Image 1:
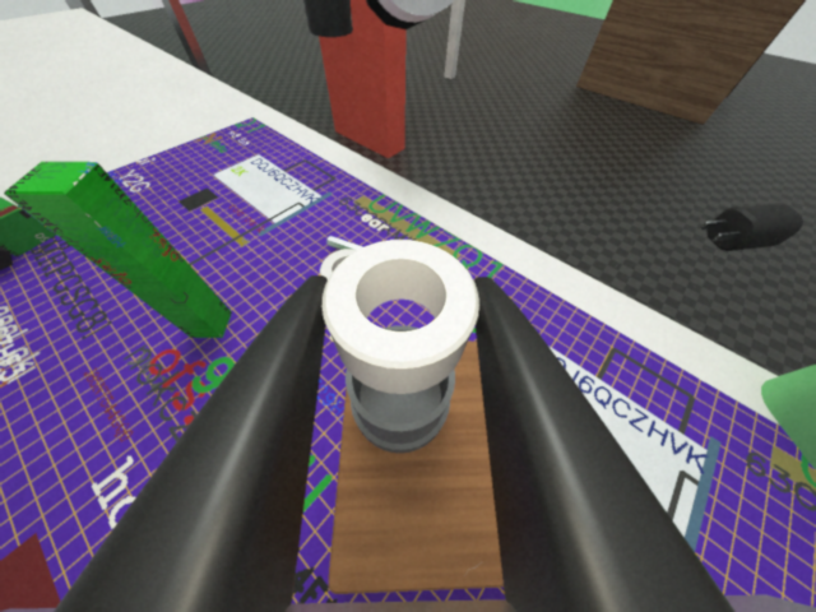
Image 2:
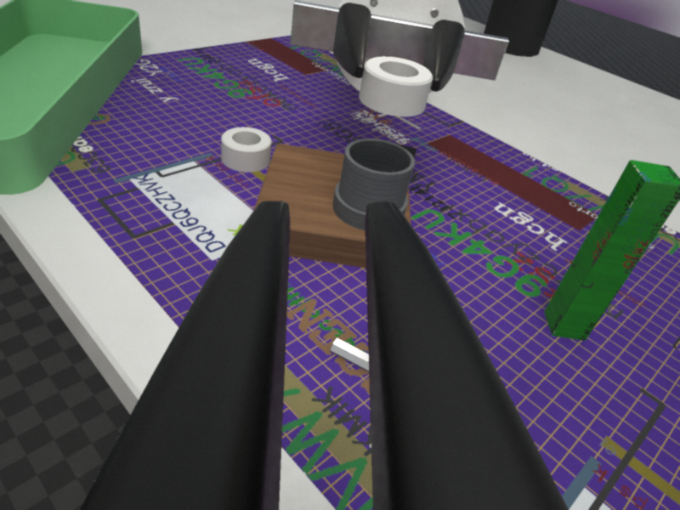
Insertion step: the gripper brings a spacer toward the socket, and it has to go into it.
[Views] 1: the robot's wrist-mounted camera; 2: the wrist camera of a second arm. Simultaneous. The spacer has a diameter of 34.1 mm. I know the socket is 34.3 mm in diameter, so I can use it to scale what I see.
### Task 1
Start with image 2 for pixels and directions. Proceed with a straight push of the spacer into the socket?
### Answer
Yes. It's lined up and straight, so guide it straight in.
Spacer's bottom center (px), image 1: [401, 329]
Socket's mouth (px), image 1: [400, 372]
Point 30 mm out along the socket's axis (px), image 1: [400, 332]
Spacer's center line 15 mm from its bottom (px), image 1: [401, 296]
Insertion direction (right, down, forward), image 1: [-0.02, 0.55, 0.83]
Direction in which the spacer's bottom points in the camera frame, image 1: [-0.02, 0.56, 0.83]
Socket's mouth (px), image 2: [380, 155]
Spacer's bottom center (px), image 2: [392, 101]
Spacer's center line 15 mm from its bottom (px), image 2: [398, 72]
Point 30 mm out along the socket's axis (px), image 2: [391, 103]
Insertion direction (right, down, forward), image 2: [-0.14, 0.76, 0.63]
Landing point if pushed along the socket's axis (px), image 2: [380, 155]
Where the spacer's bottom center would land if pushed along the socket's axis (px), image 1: [400, 372]
